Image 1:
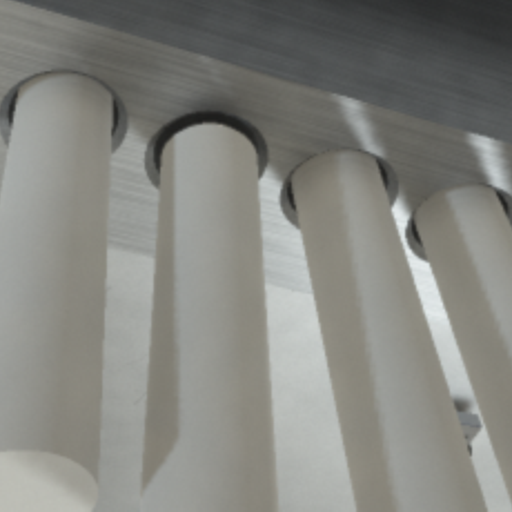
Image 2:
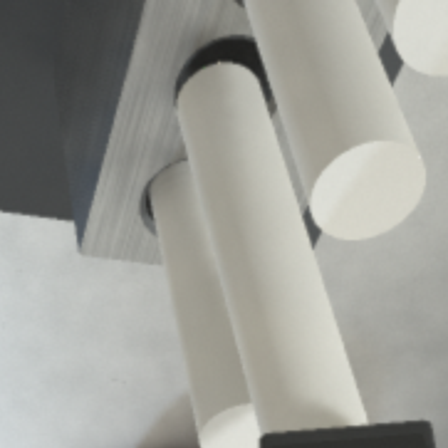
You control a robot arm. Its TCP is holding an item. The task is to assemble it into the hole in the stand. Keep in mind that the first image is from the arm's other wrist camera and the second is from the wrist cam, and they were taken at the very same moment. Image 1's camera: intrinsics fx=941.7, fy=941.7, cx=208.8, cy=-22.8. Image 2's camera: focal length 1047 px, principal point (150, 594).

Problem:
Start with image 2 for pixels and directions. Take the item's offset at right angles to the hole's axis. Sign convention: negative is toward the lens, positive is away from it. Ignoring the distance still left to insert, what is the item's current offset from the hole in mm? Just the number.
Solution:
-0.7
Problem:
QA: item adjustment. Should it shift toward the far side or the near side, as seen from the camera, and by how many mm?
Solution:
Far side, 0.7 mm
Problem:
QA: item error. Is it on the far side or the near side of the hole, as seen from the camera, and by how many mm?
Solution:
Near side, 0.7 mm
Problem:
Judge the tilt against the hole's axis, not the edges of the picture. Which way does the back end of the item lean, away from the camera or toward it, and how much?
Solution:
Away from the camera, 4 degrees.
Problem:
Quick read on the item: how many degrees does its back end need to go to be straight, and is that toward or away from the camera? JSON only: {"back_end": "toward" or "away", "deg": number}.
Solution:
{"back_end": "toward", "deg": 4}
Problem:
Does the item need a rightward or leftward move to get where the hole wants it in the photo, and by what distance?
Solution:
Rightward, 2.3 mm
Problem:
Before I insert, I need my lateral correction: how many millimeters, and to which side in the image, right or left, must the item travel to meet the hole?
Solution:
2.3 mm, right
